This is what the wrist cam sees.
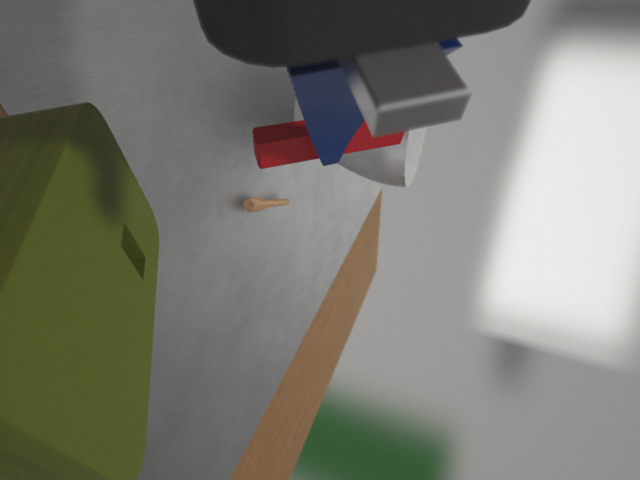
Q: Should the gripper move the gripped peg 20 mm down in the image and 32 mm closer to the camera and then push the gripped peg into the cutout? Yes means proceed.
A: No. Tilt the gripped peg's rear end 6° closer to the camera, pivoting on its tip. Roll it 16° clockwise, as seen from its rear end. Then make that move, and slide it straight in.
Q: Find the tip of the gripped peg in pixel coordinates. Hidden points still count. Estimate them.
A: [255, 149]
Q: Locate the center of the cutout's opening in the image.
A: [134, 251]
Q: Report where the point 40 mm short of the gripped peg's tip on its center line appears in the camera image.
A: [367, 130]
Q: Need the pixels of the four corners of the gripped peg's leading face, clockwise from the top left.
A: [252, 131], [256, 144], [258, 166], [254, 153]
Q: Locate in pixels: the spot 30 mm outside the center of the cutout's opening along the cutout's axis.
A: [257, 223]
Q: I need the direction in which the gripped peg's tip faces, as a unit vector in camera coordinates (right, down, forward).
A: [-0.94, 0.22, -0.24]
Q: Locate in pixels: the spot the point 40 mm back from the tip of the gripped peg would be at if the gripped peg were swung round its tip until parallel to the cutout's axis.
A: [371, 125]
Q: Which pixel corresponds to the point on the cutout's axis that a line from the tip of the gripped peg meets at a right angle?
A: [273, 219]
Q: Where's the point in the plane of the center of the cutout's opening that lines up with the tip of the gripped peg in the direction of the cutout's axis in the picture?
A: [147, 171]
